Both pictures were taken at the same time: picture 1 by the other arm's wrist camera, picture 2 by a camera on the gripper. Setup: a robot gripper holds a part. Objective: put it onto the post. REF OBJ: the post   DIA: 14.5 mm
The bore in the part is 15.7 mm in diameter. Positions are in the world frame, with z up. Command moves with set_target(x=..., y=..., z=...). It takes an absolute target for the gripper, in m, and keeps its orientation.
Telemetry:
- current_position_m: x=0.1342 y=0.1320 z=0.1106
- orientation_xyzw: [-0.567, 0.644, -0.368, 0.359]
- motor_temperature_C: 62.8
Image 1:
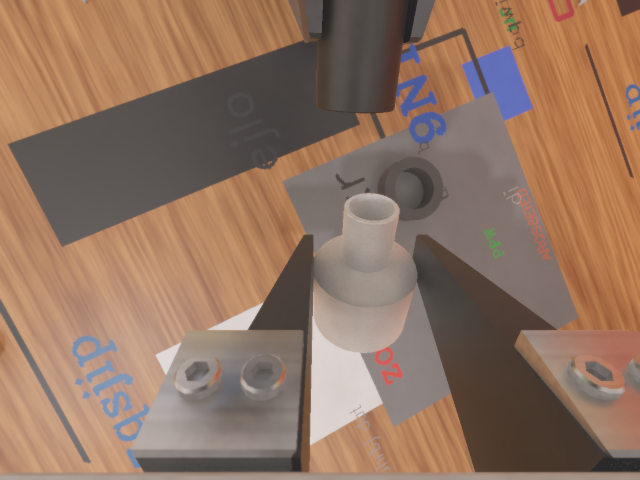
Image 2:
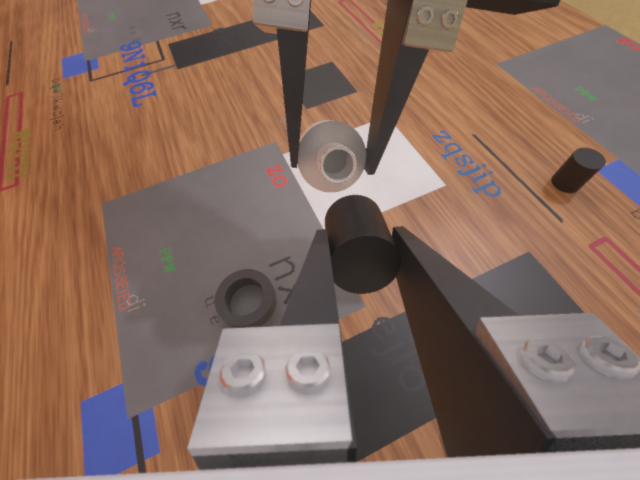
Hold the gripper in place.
set_target(x=0.1342, y=0.1320, z=0.1106)
